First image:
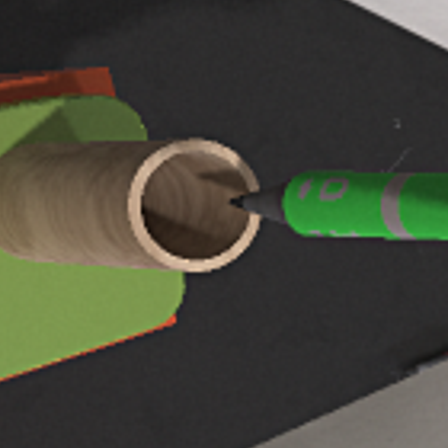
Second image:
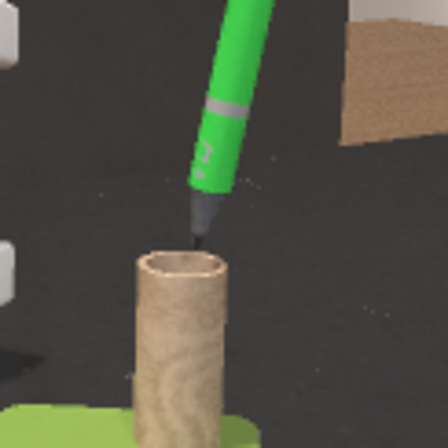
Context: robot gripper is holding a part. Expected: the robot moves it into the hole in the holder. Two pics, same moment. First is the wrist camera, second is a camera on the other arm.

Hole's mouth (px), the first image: [198, 205]
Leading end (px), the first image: [231, 201]
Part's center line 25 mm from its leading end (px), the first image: [399, 205]
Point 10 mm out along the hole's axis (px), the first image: [249, 206]
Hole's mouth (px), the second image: [182, 263]
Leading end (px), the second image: [196, 249]
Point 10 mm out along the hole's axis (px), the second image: [184, 210]
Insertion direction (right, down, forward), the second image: [-0.01, 0.97, 0.23]
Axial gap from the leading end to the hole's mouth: 0.29 cm
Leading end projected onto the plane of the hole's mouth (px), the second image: [195, 264]
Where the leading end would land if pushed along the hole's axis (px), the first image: [216, 201]
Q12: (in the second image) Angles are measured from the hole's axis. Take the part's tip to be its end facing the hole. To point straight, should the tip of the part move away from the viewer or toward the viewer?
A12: toward
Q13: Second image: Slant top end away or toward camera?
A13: away
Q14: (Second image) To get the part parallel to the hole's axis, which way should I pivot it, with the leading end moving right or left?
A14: Right
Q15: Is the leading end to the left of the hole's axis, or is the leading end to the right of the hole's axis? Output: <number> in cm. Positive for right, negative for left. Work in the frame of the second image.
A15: +0.23
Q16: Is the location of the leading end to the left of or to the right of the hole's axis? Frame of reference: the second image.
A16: Right
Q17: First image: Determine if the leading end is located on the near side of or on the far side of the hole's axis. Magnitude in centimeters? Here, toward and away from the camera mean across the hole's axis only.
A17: Far side, 0.22 cm
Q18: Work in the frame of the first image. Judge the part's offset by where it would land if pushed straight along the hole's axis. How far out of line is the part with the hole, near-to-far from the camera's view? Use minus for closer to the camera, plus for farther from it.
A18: +2.2 mm
